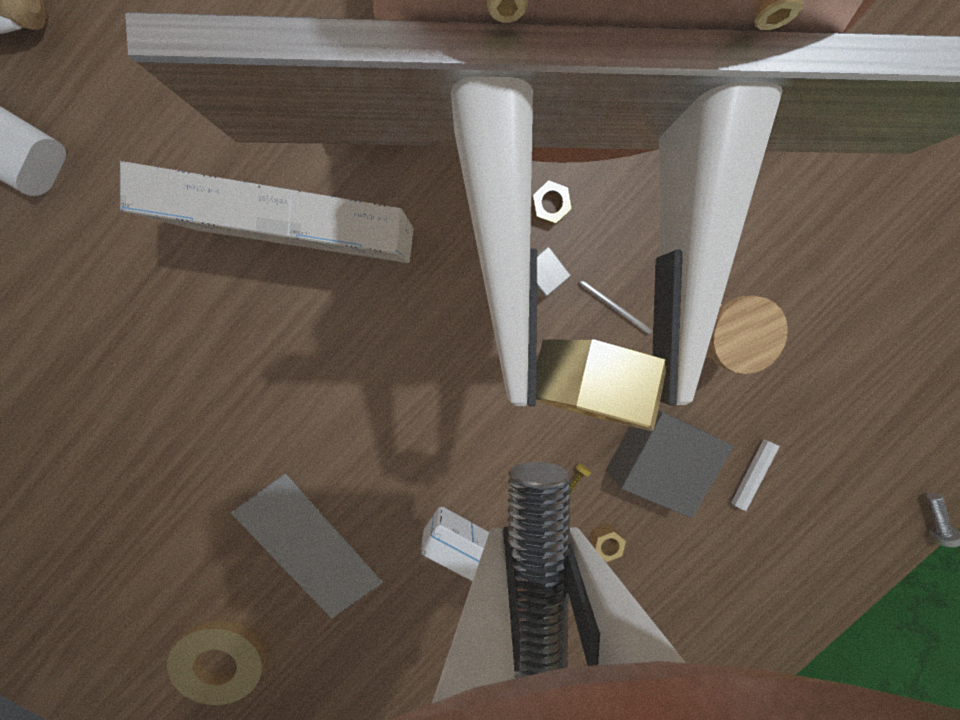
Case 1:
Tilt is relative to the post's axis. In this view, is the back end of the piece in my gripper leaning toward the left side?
No
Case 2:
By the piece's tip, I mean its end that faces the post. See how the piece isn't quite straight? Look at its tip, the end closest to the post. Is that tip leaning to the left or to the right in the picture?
Left
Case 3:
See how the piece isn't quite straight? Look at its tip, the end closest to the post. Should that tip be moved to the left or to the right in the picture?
Right
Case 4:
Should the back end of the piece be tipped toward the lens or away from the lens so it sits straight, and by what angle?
Toward the lens, 14°
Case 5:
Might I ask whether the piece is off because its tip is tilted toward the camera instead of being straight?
Yes
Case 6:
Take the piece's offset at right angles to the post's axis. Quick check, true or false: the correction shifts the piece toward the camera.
False
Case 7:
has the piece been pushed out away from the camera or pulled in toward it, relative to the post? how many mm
pulled in toward the camera, 5 mm
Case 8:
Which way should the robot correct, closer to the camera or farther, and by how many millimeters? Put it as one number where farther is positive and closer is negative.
+5 mm
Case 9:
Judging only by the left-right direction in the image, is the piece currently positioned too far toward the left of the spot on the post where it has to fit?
No
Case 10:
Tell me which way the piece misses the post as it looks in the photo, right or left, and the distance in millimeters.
Right, 9 millimeters
